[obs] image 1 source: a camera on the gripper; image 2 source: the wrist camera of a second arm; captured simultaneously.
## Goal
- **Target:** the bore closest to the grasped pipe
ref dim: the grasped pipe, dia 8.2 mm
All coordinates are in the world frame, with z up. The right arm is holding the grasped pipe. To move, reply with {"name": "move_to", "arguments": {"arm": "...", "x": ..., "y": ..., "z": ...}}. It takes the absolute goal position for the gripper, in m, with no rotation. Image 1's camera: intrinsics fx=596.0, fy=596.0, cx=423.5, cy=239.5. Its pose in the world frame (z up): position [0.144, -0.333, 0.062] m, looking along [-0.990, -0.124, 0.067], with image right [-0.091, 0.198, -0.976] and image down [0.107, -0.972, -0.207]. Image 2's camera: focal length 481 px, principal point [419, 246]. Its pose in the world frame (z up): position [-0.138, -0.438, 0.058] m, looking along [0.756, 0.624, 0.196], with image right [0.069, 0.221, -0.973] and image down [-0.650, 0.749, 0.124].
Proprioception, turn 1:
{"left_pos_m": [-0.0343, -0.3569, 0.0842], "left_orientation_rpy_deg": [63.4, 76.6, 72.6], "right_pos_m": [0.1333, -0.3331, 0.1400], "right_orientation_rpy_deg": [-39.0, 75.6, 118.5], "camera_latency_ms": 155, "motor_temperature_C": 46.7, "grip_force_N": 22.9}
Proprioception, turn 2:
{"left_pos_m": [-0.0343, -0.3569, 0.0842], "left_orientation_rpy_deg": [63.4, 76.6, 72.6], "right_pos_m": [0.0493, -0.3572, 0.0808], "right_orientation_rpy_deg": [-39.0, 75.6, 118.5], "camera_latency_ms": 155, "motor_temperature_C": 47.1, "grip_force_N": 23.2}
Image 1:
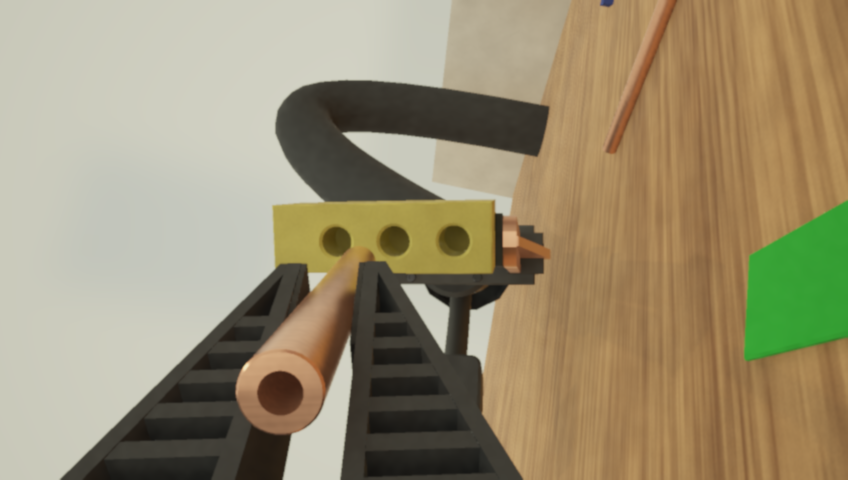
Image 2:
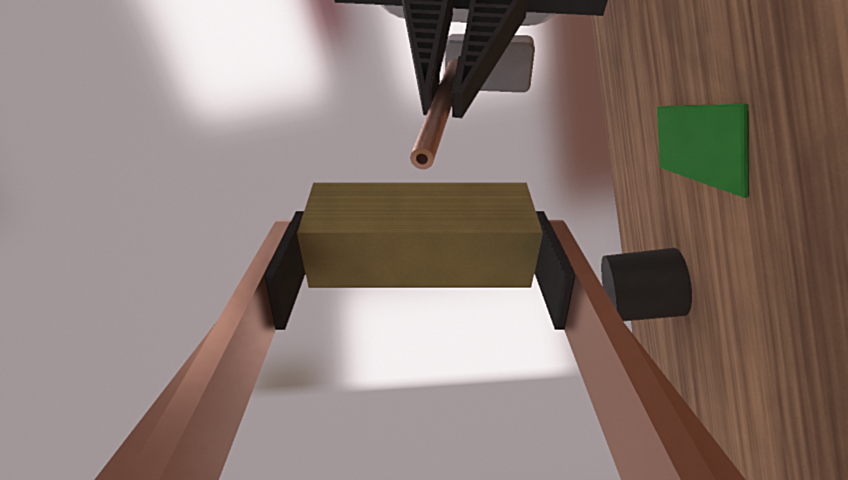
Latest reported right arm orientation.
[-39.0, 75.6, 118.5]
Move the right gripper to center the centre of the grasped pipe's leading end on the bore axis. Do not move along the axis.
{"name": "move_to", "arguments": {"arm": "right", "x": 0.0495, "y": -0.3537, "z": 0.0780}}
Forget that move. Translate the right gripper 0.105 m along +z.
{"name": "move_to", "arguments": {"arm": "right", "x": 0.0493, "y": -0.3572, "z": 0.1858}}
